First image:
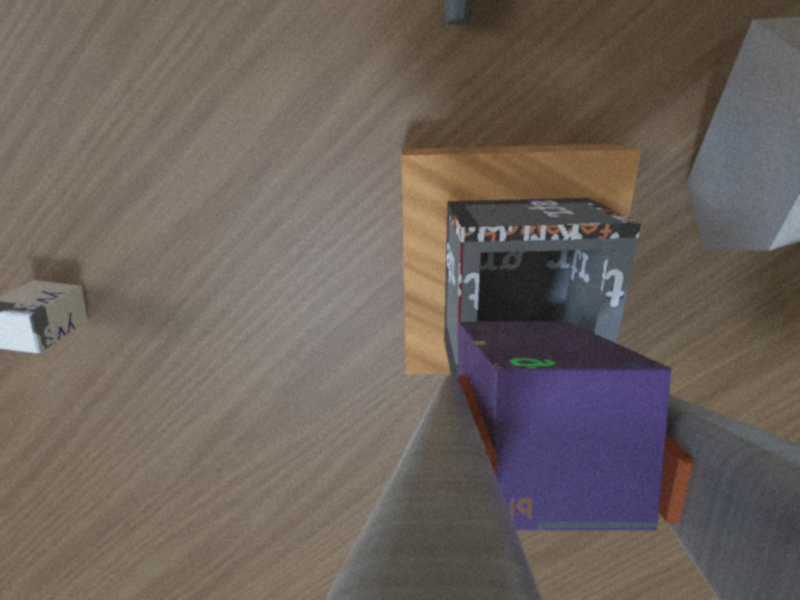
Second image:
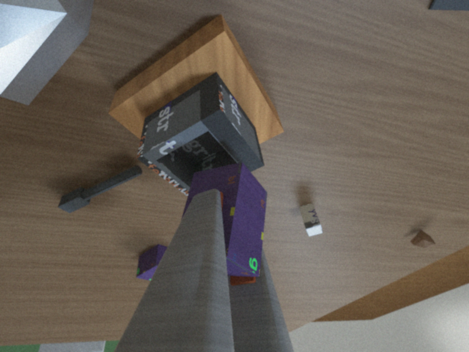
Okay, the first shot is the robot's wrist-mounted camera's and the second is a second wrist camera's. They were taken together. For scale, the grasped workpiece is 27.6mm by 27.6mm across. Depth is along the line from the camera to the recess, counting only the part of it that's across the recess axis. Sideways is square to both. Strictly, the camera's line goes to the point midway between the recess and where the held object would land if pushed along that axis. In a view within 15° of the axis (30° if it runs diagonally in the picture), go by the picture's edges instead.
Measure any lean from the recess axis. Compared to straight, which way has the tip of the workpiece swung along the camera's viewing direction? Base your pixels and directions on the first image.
Away from the camera

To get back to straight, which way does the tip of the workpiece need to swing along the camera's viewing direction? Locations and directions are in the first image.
Toward the camera

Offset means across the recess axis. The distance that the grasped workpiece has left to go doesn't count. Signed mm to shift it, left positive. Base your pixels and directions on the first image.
-14.0 mm

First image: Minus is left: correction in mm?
14.0 mm

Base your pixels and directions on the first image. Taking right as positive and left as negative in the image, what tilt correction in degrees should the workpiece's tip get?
8°

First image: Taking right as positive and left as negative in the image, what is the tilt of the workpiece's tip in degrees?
-8°

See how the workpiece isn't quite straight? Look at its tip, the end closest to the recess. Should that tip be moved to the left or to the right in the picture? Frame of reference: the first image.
Right

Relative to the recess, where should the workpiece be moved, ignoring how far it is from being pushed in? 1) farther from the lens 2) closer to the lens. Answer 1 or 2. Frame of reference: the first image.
2

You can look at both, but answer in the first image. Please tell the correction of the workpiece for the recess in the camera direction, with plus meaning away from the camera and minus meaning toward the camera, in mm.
-6.3 mm
